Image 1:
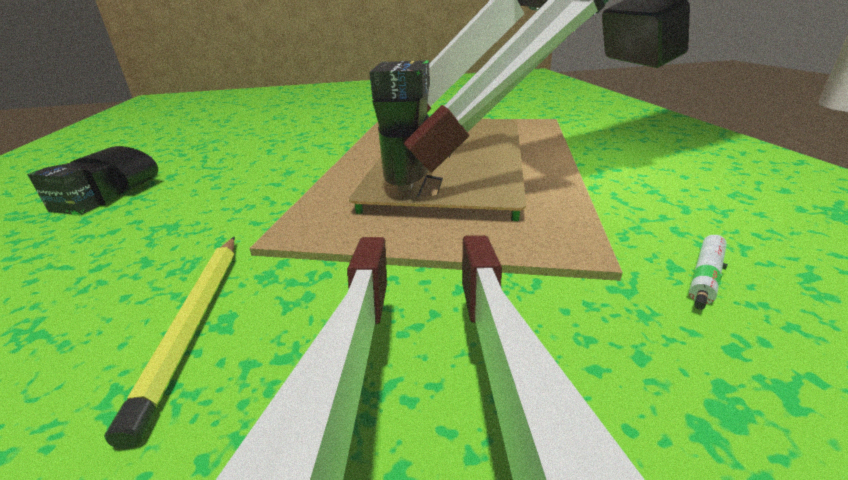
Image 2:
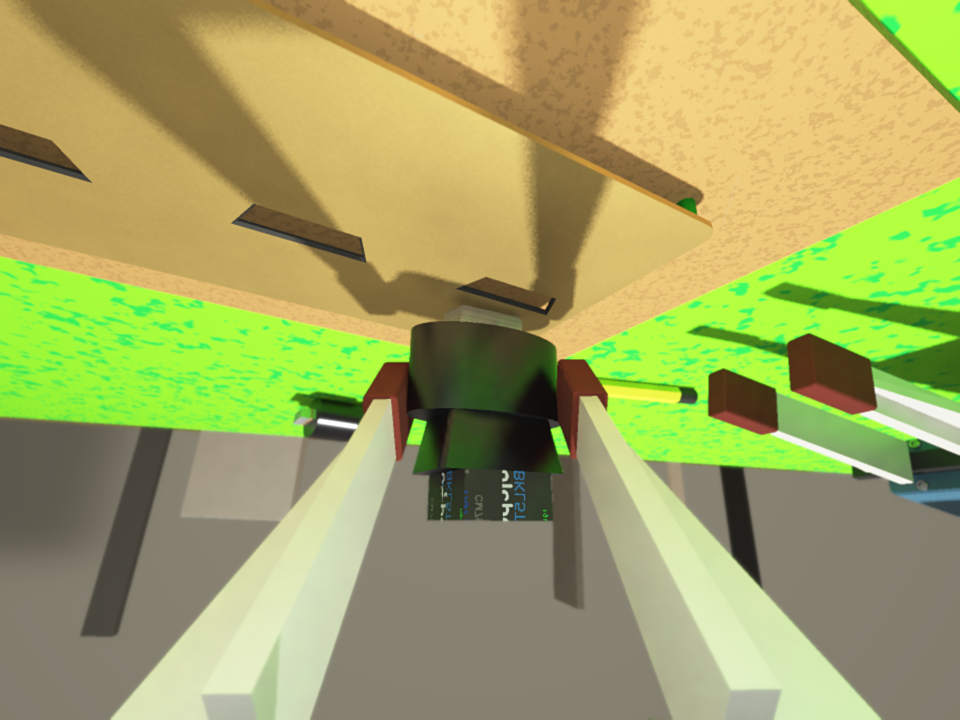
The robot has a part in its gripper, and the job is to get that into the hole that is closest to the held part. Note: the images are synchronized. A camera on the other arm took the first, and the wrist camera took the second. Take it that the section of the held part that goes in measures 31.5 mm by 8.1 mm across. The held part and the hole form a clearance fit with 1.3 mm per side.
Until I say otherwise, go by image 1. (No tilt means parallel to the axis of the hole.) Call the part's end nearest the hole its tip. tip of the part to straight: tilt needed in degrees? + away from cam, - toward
-2.2°
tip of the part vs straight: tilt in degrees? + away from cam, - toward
+2.2°
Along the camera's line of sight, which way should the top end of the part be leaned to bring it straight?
Away from the camera
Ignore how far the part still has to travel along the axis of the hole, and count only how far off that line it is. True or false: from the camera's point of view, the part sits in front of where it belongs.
False
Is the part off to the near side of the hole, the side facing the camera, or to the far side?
far
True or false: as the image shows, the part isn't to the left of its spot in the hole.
False
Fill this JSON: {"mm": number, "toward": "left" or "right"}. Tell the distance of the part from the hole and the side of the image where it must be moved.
{"mm": 14.8, "toward": "right"}
